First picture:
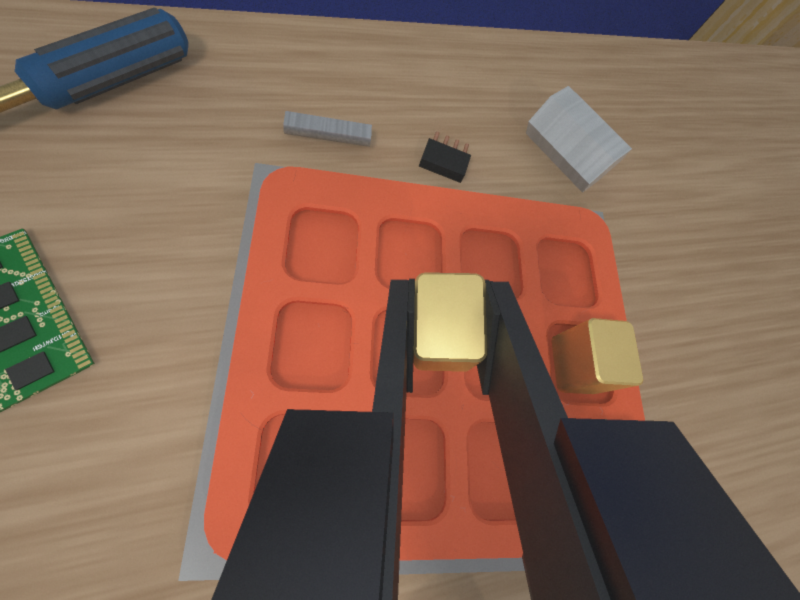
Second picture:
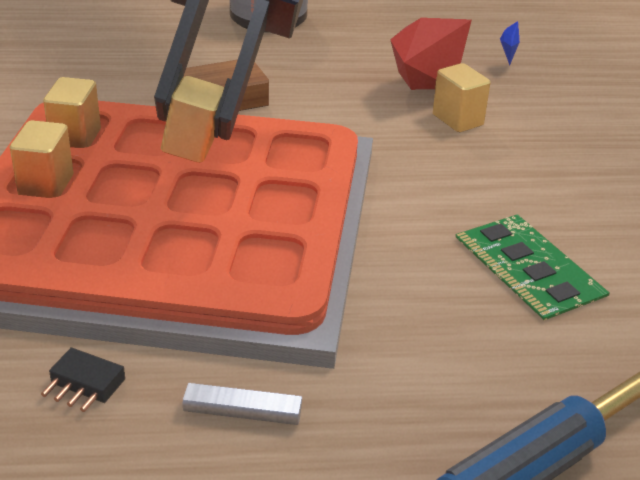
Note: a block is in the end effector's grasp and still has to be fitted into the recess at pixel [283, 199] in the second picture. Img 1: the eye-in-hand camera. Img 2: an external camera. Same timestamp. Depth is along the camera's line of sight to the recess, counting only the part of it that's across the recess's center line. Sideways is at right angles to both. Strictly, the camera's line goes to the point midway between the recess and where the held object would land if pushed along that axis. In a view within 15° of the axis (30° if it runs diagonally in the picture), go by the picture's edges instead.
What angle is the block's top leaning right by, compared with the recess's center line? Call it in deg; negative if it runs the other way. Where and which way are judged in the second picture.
14
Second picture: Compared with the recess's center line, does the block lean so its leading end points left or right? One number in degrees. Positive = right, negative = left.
-14
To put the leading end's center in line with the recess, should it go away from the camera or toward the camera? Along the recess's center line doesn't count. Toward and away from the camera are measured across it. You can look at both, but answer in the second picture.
Toward
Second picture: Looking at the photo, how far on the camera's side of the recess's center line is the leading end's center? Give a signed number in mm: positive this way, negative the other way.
-8
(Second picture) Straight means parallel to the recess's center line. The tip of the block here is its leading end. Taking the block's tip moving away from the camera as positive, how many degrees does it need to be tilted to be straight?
2°
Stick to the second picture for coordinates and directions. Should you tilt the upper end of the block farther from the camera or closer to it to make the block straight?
closer
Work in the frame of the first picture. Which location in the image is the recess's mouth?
(312, 343)
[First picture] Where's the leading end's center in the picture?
(443, 333)
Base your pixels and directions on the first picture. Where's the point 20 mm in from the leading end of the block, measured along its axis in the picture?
(449, 318)
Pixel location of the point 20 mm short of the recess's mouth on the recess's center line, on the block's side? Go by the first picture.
(312, 326)
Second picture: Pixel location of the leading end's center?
(187, 145)
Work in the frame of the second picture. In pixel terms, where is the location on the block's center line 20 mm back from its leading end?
(197, 100)
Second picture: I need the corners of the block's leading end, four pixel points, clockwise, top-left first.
(174, 128), (212, 140), (201, 163), (161, 151)
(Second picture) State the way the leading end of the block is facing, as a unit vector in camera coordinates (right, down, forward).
[-0.27, 0.80, 0.53]
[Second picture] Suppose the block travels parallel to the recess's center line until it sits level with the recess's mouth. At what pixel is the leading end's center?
(189, 190)
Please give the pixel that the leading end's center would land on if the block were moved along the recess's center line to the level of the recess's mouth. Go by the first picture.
(425, 350)
